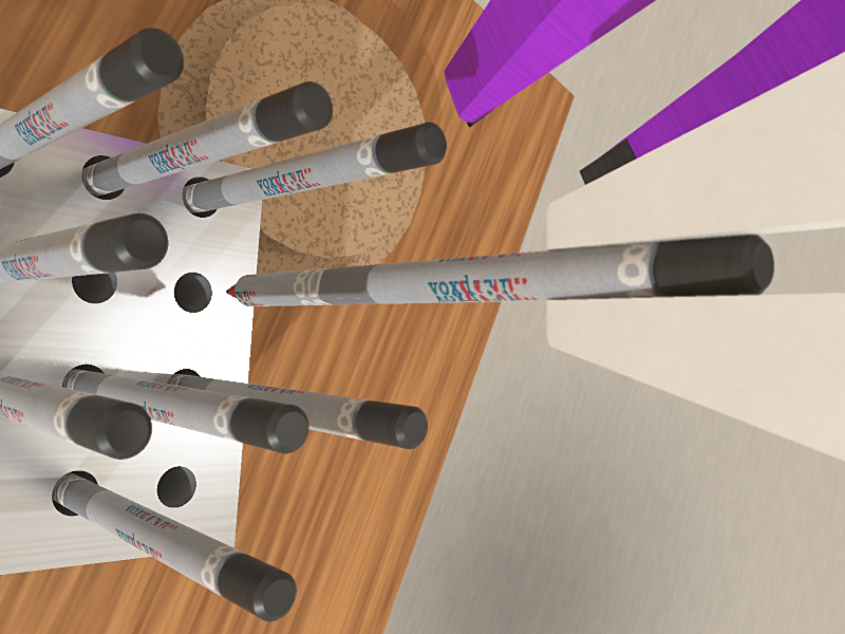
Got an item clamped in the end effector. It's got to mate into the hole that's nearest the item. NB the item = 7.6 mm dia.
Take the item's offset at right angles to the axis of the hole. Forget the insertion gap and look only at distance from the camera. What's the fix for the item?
Move it toward the camera.
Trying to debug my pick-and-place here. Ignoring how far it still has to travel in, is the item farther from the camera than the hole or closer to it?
Farther
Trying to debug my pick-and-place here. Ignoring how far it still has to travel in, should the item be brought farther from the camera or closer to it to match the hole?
Closer
